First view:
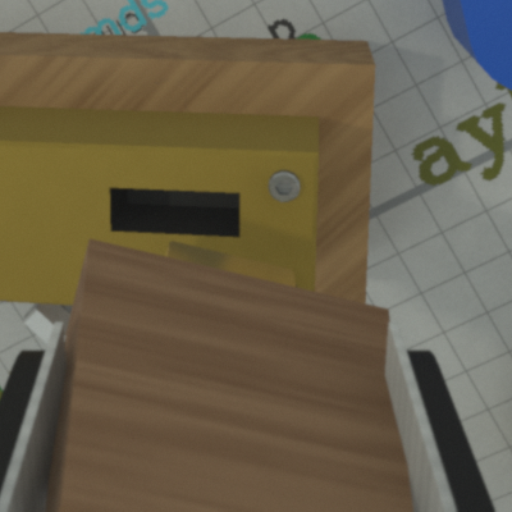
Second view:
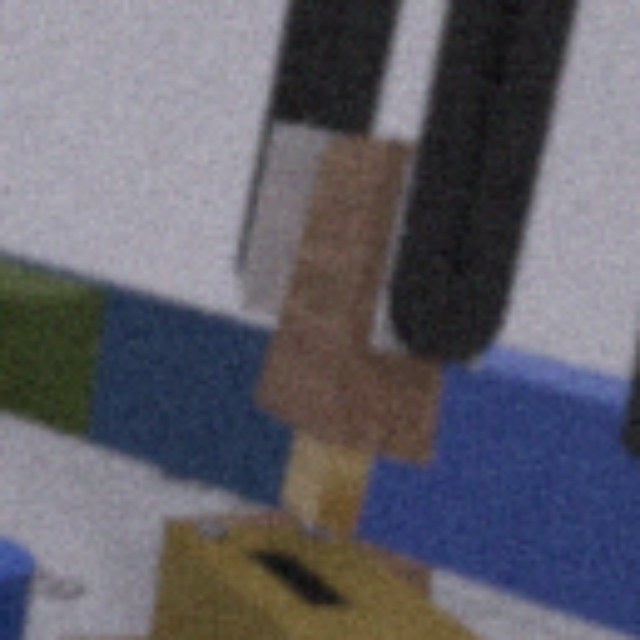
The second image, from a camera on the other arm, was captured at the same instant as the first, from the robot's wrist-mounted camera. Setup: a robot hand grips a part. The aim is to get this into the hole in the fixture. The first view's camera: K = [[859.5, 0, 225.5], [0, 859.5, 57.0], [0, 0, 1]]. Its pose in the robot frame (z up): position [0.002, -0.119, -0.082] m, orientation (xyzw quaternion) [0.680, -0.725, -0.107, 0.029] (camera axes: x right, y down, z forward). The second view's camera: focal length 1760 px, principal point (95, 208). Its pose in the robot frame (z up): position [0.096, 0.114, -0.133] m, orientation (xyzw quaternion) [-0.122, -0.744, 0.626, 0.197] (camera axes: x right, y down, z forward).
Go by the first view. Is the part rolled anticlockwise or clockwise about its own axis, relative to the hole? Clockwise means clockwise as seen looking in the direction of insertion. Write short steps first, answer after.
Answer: Across its leading end, its midline runs from (167, 257) to (284, 284)
Matched to the hole, that would run from (166, 270) to (287, 270)
So it's rolled about 15° clockwise
So: clockwise
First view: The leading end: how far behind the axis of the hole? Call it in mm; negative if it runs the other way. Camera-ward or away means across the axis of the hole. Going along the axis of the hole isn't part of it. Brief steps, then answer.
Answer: The first view: leading end at (226, 270), hole at (174, 212)
The second view: leading end at (317, 516), hole at (298, 578)
Let g be the gap along the axis, d the offset away from the first view's camera, and s the offset to the right in the first view
s ≈ 11.2 mm
In the first view it looks 5.2 mm out along the axis: 0.4 g + 0.91 d - 0.09 s = 5.2
In the second view it looks 9.5 mm out along the axis: 0.95 g + 0.07 d + 0.31 s = 9.5
Solving: g = 6.0 mm, d = 4.2 mm
So: 4.2
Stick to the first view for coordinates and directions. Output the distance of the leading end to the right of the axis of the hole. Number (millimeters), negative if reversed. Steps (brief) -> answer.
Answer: Leading end at (226, 270), hole at (174, 212)
Gap along the axis ≈ 6.1 mm
Pushed straight in, it lands at (230, 255)
Its miss has a component of 66.4 px to the right
Scale that way ≈ 5.96 px/mm
Offset = 66.4 / 5.96 = 11.1 mm
So: 11.1
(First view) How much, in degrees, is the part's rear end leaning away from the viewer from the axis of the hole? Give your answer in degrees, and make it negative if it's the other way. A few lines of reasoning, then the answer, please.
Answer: Leading end at (226, 270)
30 mm back along its center line: (226, 398)
If it were straight, that would be at (202, 373)
The difference has a component of 17.3 px away from the viewer
At about 7.02 px/mm, that's 17.3 / 7.02 = 2.5 mm
Its rear end leans asin(2.5 / 30) = 5° that way, so its leading end points toward the viewer
So: 5
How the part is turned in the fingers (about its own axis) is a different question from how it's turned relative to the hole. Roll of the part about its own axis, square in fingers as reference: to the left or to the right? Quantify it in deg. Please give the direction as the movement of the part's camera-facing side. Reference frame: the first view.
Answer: 15 deg right
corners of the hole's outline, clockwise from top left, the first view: (109, 187), (240, 192), (239, 237), (110, 231)
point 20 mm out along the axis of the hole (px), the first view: (152, 263)
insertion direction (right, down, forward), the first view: [0.10, -0.19, 0.98]
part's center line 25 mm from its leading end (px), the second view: (351, 356)
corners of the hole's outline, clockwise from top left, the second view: (242, 550), (287, 551), (358, 606), (310, 607)
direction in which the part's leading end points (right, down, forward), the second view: [-0.21, 0.98, 0.00]
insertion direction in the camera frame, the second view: [-0.14, 0.98, 0.14]
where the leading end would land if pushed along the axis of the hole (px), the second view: (311, 555)
